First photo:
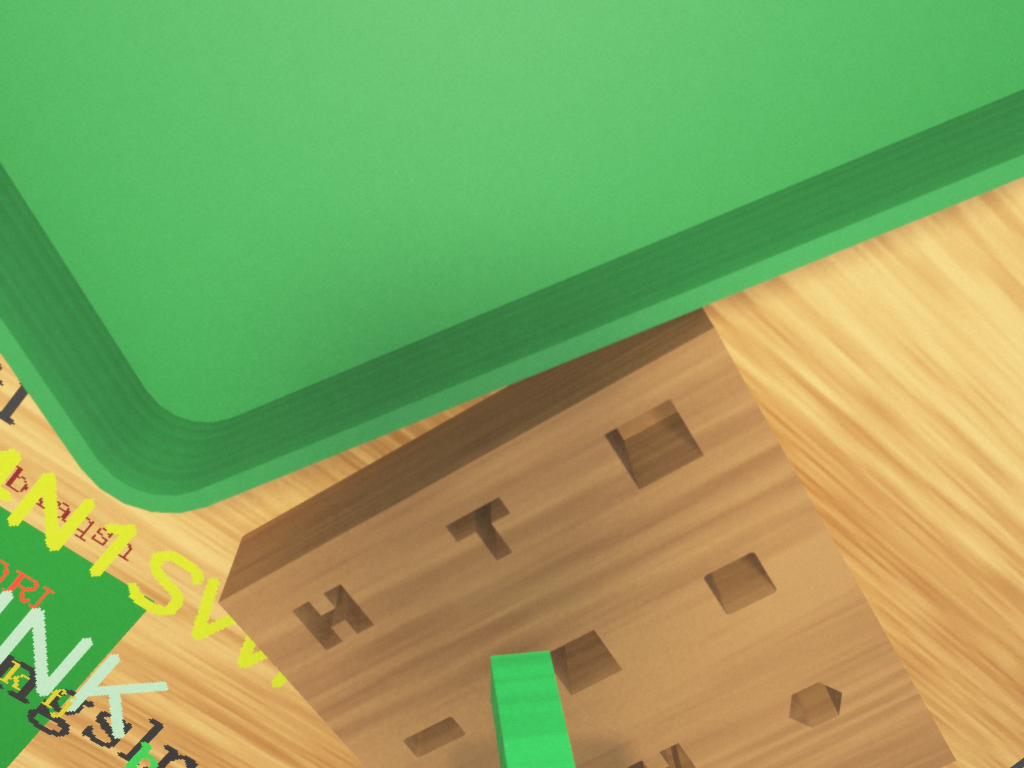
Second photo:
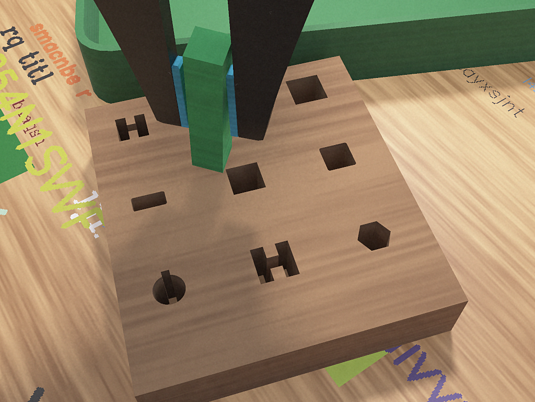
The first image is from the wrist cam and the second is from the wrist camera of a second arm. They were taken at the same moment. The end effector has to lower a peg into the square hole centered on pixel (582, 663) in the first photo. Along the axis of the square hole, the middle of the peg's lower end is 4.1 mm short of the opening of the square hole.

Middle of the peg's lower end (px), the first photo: (519, 674)
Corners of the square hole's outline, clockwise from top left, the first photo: (542, 656), (593, 629), (622, 670), (571, 695)
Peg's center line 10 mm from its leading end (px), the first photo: (530, 732)
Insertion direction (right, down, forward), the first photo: [-0.04, -0.41, 0.91]
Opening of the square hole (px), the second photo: (245, 178)
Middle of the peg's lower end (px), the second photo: (212, 155)
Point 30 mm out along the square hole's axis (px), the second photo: (241, 94)
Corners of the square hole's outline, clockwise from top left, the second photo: (225, 169), (256, 162), (266, 187), (233, 194)
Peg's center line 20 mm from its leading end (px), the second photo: (210, 109)
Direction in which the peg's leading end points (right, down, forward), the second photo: [-0.06, 0.46, 0.88]
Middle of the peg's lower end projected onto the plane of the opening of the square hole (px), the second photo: (213, 166)
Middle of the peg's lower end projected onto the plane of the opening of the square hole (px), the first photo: (518, 654)
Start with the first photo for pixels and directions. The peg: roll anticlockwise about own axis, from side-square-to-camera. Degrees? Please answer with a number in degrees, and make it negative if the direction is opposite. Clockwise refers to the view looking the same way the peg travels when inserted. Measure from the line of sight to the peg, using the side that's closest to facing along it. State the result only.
-8.2
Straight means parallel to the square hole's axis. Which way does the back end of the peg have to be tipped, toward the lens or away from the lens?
Toward the lens
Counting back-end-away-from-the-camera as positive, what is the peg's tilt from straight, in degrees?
6.8 degrees
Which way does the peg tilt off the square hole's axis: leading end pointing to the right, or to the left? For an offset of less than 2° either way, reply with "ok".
Left
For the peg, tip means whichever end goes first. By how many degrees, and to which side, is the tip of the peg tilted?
4.6° to the left
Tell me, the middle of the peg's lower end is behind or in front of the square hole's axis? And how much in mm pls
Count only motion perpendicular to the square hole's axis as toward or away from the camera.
2.7 mm in front
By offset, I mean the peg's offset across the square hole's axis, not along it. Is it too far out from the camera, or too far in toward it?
Too far in toward the camera, 2.7 mm.
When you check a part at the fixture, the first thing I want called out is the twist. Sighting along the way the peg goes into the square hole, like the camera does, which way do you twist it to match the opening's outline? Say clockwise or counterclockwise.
counterclockwise
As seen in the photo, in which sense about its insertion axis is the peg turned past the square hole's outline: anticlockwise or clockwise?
clockwise
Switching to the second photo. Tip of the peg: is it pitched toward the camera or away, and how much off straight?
Away, 7.7°
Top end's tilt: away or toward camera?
toward
